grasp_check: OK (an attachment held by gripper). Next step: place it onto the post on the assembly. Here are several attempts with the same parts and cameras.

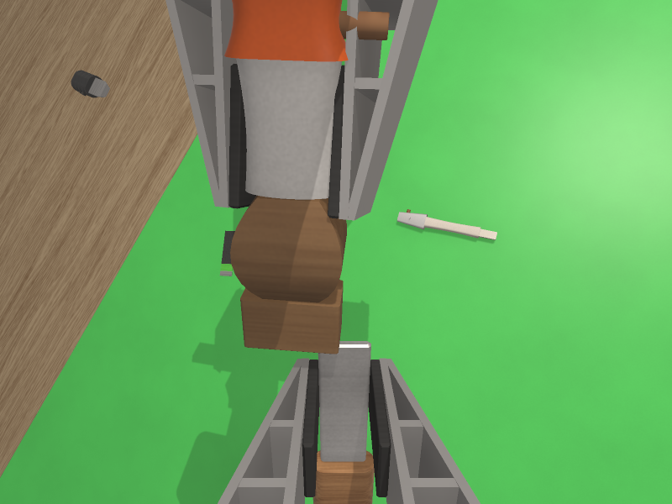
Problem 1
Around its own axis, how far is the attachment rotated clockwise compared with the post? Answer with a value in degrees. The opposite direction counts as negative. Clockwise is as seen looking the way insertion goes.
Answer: 5

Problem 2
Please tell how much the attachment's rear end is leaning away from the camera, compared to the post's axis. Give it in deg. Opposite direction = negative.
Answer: 1

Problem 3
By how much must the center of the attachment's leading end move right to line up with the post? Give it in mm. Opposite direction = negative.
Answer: 11

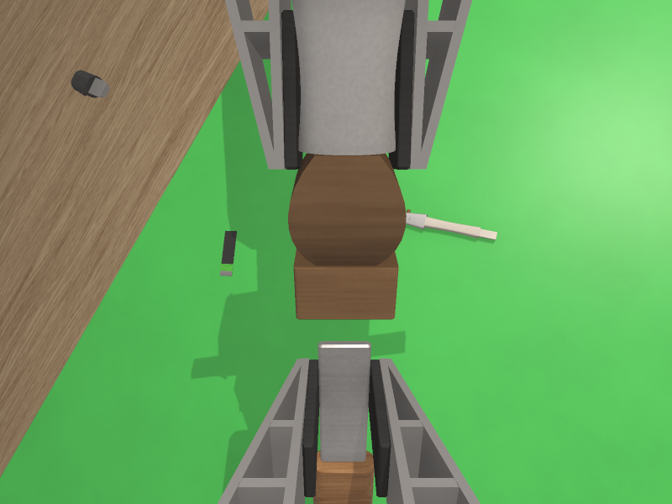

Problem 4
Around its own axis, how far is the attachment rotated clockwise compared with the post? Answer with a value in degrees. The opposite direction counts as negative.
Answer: 0

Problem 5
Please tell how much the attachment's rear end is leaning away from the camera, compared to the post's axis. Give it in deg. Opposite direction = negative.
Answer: 0

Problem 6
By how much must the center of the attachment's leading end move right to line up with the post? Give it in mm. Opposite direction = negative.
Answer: 0

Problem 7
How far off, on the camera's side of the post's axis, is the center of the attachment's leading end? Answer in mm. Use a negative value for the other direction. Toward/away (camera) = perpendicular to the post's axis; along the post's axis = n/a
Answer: 0
